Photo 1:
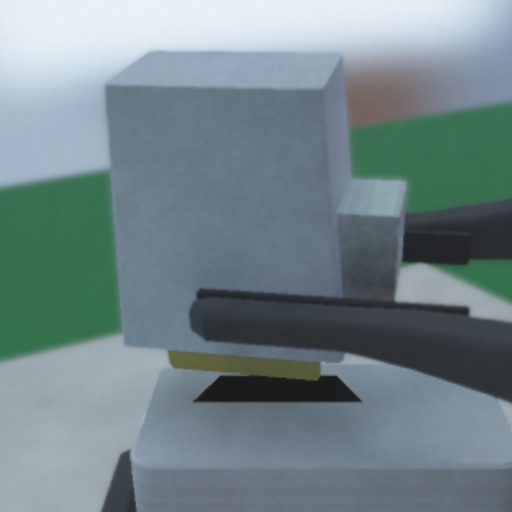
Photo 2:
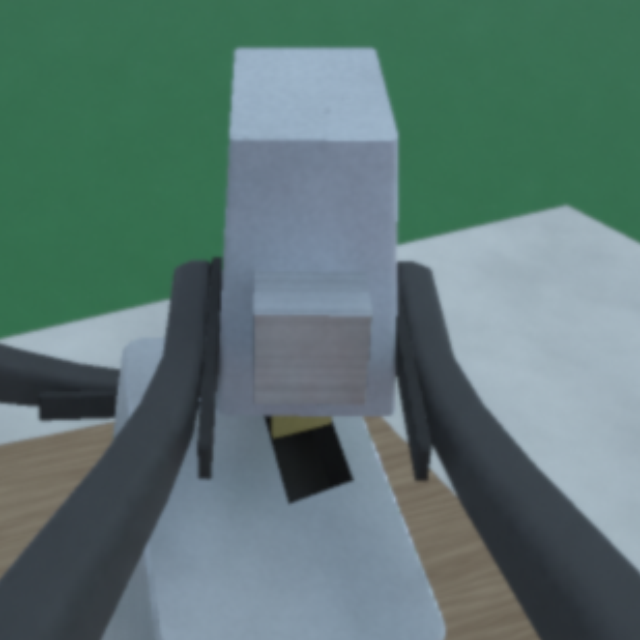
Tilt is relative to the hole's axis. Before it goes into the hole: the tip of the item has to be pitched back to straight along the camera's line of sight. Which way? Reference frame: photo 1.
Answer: Toward the lens

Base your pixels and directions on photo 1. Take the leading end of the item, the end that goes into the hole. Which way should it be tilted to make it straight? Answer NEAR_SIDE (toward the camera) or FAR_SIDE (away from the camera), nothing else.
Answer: NEAR_SIDE

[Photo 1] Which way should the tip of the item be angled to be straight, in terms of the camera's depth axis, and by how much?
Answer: Toward the camera, 9°

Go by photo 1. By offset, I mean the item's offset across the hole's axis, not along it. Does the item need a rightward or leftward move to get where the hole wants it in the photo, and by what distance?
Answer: Rightward, 4.0 mm

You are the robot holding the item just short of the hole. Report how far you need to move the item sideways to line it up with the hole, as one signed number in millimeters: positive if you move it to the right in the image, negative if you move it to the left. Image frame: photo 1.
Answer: +4.0 mm

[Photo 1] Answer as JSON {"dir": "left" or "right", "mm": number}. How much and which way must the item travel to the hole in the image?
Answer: {"dir": "right", "mm": 4.0}

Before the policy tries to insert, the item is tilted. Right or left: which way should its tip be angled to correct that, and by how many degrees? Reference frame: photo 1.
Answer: Left, 2 degrees

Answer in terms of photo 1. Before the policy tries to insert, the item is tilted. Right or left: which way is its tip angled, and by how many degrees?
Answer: Right, 2 degrees

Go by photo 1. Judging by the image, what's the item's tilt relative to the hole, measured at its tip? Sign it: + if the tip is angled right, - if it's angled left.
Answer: 2°

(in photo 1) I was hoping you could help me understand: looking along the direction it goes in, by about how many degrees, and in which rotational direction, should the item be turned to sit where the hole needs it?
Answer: 11° counterclockwise
